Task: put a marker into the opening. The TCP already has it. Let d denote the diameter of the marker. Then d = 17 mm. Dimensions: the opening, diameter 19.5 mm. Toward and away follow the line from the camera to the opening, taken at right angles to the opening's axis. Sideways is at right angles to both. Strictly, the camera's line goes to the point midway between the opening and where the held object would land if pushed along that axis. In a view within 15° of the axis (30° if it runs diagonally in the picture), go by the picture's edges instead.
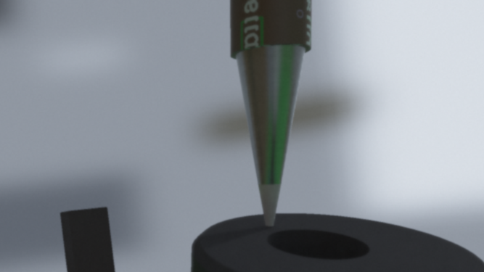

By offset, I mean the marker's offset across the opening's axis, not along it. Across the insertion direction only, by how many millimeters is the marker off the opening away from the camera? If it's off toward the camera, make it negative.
+9 mm

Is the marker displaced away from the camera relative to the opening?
Yes

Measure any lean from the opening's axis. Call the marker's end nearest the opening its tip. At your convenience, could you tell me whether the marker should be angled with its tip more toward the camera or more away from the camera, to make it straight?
Away

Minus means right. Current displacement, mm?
10 mm

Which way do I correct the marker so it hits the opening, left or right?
right

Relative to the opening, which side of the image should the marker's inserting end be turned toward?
Left

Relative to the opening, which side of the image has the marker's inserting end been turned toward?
Right
